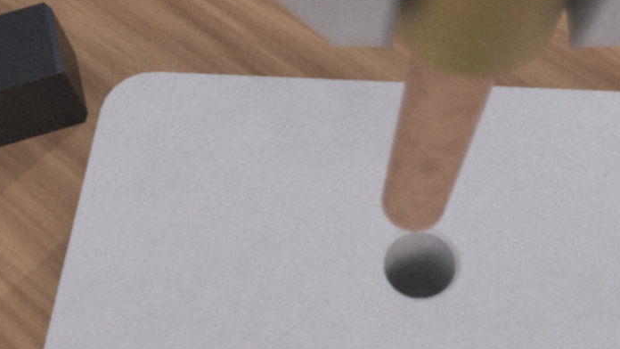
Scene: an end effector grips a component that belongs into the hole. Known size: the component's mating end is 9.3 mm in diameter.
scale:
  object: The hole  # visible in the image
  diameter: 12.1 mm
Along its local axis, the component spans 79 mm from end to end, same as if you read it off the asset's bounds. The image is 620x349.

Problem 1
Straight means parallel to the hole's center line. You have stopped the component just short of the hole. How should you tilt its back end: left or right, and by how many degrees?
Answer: Left, 6°

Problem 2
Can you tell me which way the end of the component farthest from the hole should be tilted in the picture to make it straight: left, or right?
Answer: Left

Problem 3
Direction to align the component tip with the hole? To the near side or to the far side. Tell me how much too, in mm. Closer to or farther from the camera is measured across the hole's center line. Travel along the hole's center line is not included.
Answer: Far side, 1.2 mm

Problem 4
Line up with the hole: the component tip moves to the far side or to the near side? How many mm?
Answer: Far side, 1.2 mm

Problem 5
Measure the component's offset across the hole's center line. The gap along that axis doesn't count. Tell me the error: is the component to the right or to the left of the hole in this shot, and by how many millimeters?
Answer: To the left, 1.2 millimeters

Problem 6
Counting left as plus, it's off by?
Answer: 1.2 mm

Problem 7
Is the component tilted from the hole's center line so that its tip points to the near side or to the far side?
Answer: Far side

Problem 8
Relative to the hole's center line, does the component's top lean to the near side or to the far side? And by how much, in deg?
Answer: Near side, 4 deg
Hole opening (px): x=419, y=263
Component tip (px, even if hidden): x=412, y=203
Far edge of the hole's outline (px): x=420, y=230
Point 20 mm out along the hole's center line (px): x=420, y=211
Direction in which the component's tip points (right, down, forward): [0.00, 0.38, 0.93]
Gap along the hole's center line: 25.3 mm
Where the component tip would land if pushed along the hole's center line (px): x=412, y=269
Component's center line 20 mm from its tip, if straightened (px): x=413, y=133
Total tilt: 7 deg
